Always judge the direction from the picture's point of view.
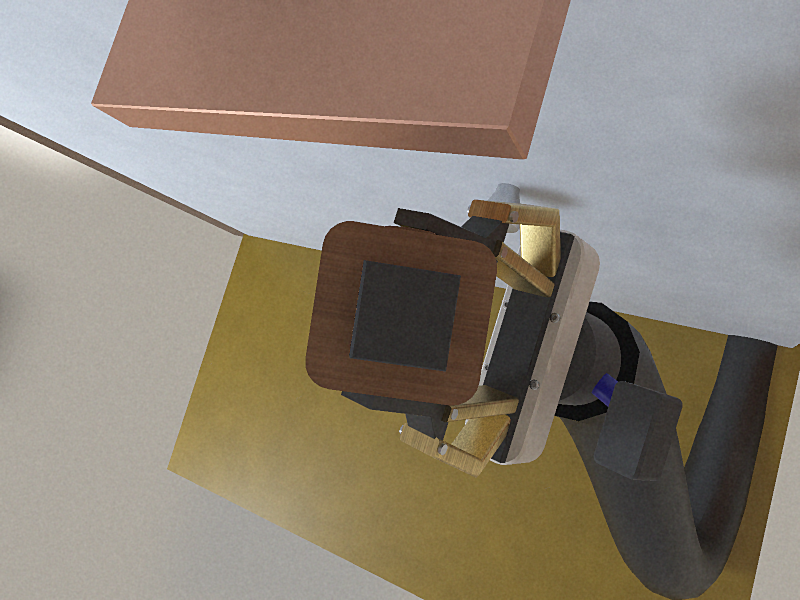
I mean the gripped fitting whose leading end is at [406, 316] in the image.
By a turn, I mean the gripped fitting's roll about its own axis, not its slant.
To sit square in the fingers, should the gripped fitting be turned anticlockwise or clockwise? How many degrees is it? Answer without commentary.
clockwise, 8°
